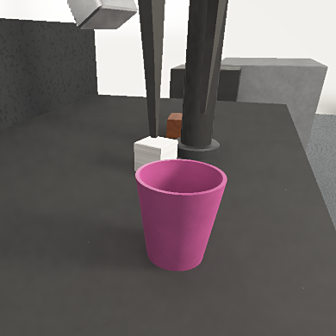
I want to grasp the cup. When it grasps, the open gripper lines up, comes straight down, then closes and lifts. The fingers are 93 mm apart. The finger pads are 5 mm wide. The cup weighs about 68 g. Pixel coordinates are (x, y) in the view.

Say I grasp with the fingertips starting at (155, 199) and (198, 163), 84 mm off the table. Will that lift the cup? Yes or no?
Yes
